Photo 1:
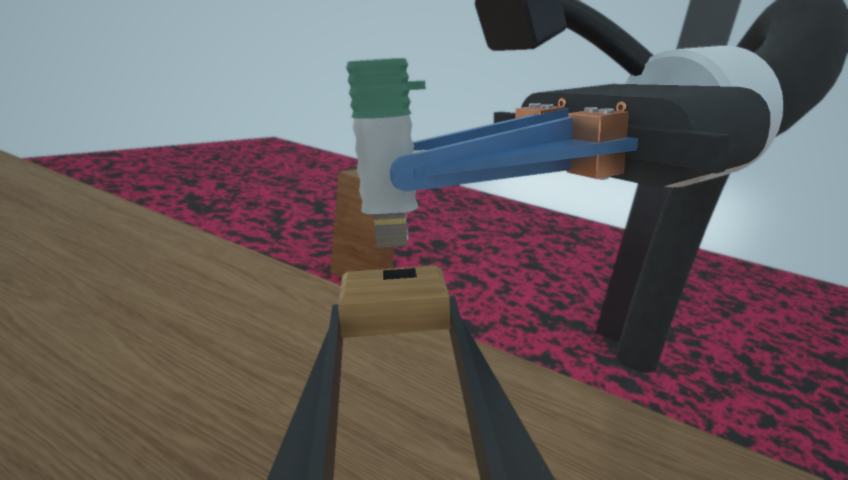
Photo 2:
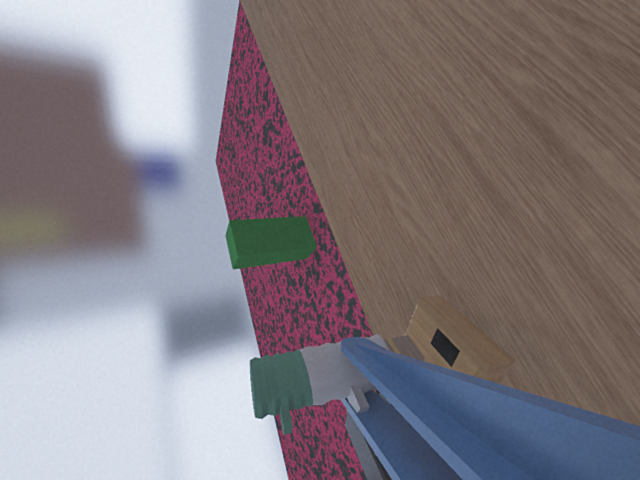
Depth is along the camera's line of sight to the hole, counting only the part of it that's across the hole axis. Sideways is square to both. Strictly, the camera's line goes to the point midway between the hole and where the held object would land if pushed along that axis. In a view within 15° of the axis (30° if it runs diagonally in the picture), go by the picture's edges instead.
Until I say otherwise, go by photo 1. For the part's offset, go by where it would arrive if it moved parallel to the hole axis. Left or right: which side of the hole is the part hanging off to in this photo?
left
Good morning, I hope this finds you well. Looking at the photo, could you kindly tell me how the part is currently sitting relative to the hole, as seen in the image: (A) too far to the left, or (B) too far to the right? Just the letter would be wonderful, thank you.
A
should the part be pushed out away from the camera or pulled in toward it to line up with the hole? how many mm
pushed out away from the camera, 2 mm
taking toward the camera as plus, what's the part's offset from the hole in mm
+2 mm
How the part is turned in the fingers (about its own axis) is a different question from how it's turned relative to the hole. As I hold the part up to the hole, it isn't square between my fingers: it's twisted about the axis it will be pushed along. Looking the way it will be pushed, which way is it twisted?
Clockwise
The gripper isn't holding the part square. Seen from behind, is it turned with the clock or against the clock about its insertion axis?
It's turned with the clock.
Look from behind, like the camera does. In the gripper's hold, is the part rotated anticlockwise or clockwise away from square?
It's rotated clockwise by 30.1 degrees.
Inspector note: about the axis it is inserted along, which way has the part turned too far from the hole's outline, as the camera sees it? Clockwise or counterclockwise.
clockwise
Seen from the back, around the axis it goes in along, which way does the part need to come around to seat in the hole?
Counterclockwise
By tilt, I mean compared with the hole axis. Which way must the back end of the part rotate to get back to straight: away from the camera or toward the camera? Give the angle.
Away from the camera, 2.3°
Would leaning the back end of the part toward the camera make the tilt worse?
Yes
